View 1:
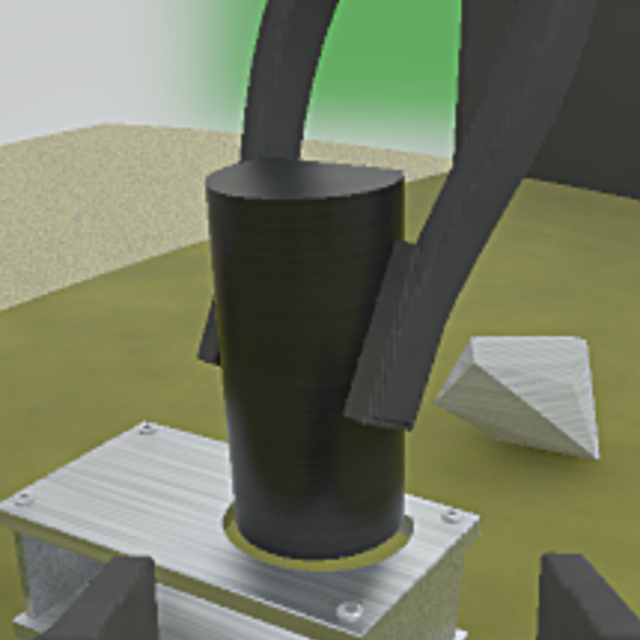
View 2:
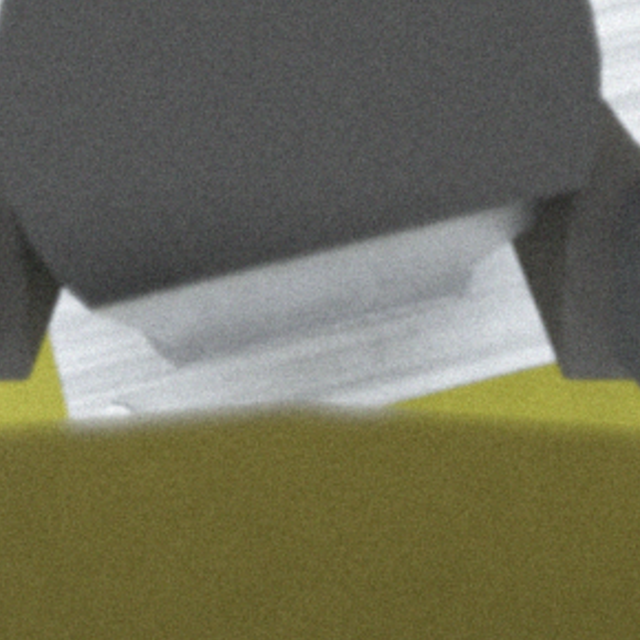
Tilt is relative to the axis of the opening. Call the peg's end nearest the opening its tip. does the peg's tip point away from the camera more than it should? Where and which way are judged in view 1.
yes

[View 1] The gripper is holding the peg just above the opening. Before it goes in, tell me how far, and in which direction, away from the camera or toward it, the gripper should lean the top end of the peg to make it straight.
3.2 degrees, away from the camera

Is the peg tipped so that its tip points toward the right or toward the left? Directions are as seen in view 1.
Its tip points toward the right.

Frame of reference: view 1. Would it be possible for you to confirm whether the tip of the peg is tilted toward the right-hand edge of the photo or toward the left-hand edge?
It is tilted toward the right-hand edge.

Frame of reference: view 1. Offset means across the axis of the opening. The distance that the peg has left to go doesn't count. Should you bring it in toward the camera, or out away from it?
In toward the camera

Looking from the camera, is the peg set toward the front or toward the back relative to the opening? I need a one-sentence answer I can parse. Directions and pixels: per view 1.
It is set toward the back.

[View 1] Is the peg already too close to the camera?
No
